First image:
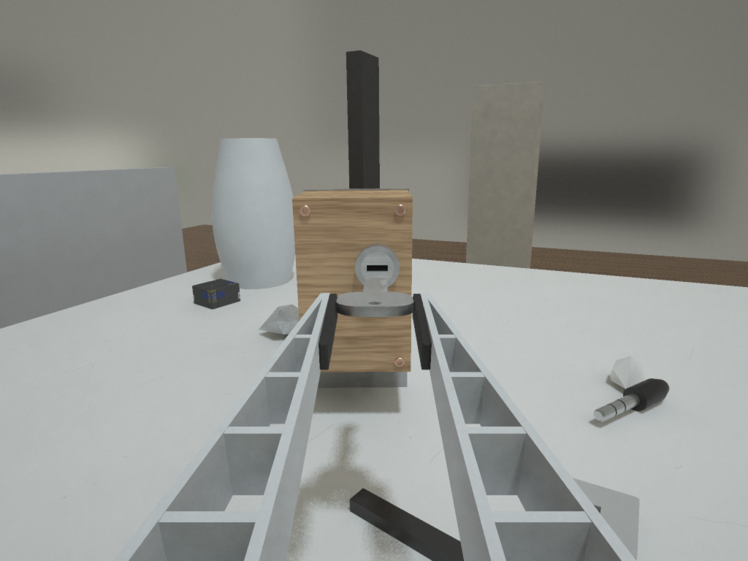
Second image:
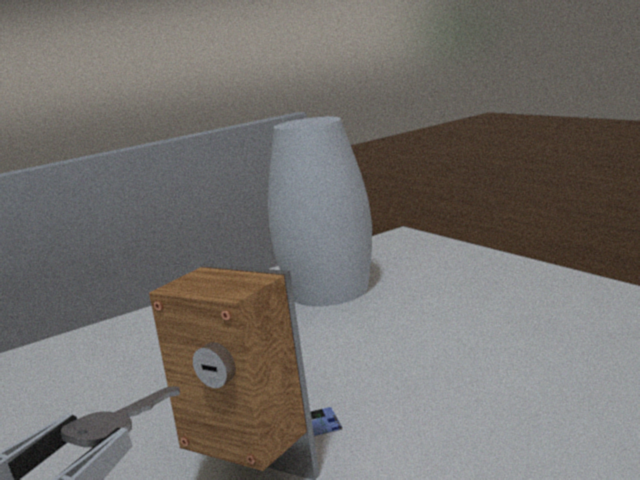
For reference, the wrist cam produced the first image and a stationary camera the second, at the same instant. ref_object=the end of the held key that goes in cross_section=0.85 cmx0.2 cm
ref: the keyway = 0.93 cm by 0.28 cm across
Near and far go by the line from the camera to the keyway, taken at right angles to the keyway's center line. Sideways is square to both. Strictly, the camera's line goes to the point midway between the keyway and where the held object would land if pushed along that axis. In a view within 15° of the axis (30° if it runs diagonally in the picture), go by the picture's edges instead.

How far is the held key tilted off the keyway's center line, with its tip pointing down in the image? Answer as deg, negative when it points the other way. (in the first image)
6
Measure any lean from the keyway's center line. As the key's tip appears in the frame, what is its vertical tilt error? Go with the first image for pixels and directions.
Tip tilted down
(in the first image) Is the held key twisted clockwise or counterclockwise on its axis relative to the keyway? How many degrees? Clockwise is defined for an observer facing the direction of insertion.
Clockwise, 1°
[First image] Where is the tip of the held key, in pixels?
[376, 280]
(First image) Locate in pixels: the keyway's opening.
[377, 268]
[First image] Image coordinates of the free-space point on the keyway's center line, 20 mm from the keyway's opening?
[377, 280]
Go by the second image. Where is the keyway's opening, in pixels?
[209, 368]
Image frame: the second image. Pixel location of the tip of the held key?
[177, 388]
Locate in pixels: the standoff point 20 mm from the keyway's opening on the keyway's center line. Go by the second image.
[178, 388]
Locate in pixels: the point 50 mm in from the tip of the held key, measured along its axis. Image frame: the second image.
[84, 435]
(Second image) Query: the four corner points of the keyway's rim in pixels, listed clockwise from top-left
[201, 364], [216, 366], [217, 372], [202, 369]
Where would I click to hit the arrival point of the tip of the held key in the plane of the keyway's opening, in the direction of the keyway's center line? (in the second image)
[208, 368]
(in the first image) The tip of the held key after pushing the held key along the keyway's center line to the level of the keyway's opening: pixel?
[376, 268]
